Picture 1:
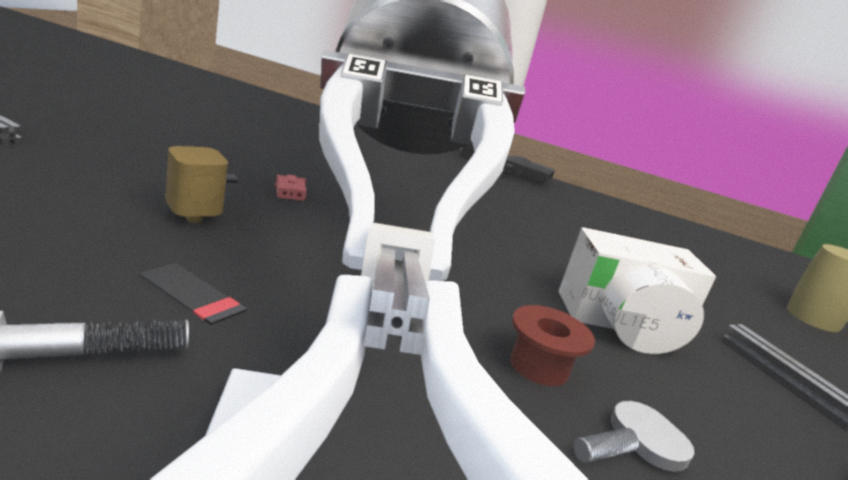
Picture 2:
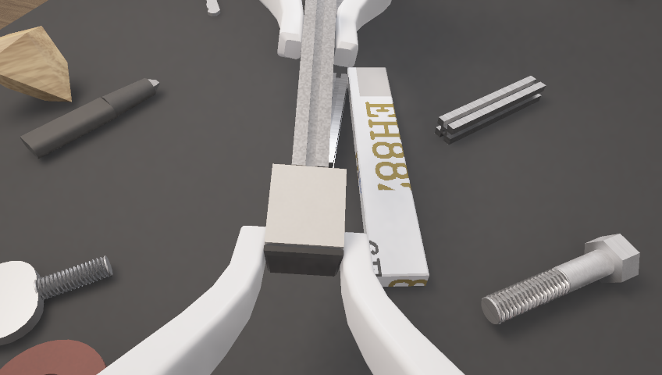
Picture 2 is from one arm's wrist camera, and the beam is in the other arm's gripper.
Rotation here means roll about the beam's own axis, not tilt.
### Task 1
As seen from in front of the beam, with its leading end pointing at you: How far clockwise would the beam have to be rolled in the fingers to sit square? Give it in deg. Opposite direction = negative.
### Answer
6

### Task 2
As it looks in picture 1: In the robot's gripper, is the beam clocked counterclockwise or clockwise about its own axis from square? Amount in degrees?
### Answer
Clockwise, 6 deg

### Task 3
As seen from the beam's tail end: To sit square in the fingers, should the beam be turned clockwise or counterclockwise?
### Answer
Counterclockwise
